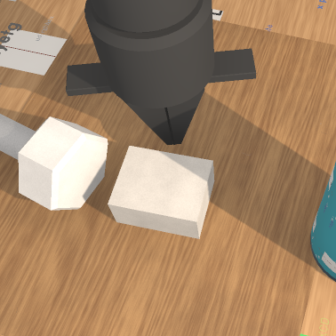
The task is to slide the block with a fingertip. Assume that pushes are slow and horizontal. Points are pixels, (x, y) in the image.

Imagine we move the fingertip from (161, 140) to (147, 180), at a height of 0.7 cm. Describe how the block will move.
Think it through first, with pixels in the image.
In the image, it goes mostly down.
The center of mass is at (164, 191). Projected to the push's height, it's at (165, 196).
The push's line passes left of the center of mass.
Pushing down, left of the center of mass, turns it counterclockwise.
Answer: It slides, and turns counterclockwise by about 25° (seen from above).
